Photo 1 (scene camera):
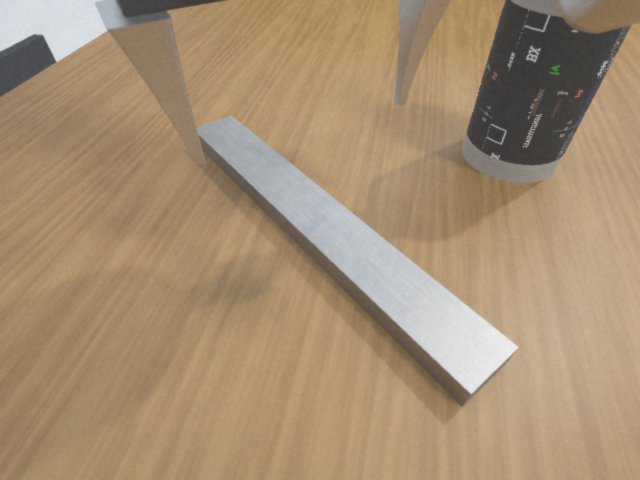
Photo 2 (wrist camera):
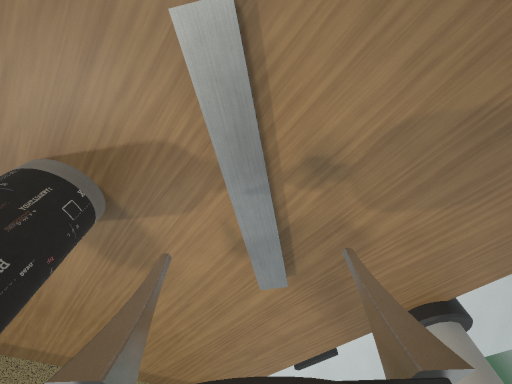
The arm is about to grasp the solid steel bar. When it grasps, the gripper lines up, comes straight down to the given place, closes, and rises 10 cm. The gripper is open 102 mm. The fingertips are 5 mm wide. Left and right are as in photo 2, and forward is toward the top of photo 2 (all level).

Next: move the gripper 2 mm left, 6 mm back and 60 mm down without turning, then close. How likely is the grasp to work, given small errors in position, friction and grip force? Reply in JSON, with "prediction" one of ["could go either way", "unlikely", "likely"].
{"prediction": "could go either way"}

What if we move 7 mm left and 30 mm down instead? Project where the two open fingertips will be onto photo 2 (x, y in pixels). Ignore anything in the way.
[172, 221] and [318, 217]

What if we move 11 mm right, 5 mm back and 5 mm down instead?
[193, 254] and [356, 249]

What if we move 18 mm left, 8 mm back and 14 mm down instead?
[152, 247] and [306, 242]

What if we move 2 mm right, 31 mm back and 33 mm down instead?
[194, 247] and [322, 243]
